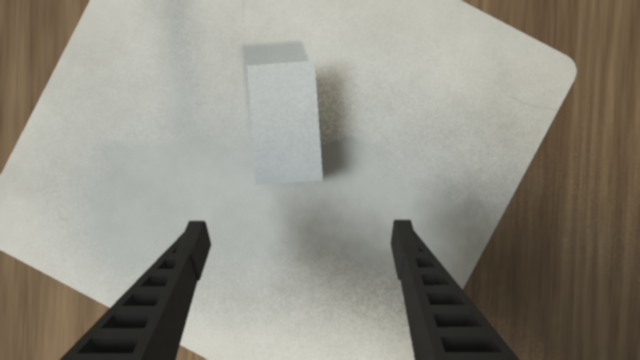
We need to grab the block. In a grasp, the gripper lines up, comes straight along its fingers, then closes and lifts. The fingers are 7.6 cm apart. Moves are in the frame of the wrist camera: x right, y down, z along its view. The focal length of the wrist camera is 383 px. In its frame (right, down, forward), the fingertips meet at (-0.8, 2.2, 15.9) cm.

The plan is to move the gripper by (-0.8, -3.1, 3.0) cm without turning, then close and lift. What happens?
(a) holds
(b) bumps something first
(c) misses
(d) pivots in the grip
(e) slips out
c

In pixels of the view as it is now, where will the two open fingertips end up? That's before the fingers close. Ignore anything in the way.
(209, 161) and (363, 160)

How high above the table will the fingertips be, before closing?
4.3 cm
